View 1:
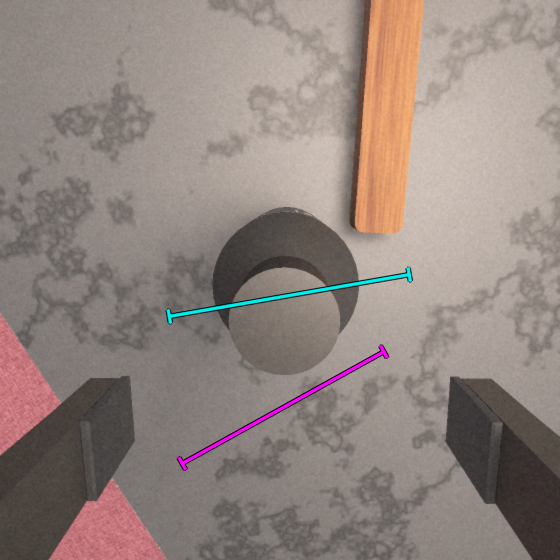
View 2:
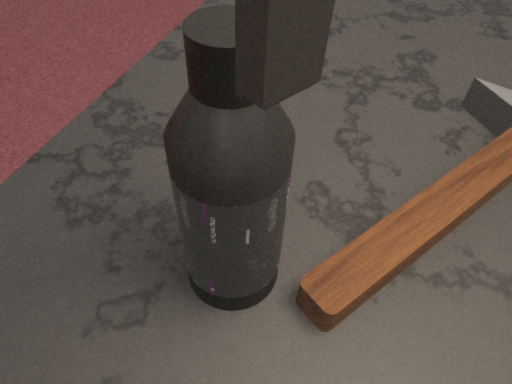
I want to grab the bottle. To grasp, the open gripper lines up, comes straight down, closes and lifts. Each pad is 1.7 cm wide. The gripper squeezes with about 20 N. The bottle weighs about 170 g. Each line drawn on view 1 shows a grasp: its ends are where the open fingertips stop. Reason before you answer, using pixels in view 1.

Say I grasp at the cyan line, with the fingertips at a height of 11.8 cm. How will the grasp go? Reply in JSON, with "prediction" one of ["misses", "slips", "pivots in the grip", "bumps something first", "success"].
Open fingertips: [169, 316] and [409, 274]
Way in: clear.
The fingers overlap it by 2.7 cm from their tips.
Width at the pads: 3.0 cm
Once gripped, the pads press on it about 30° from head-on.
Weight: about 170 g
Center of mass: [286, 268], 0.1 cm horizontally from the middle of where it's gripped
The pads can hold that.
Answer: {"prediction": "success"}
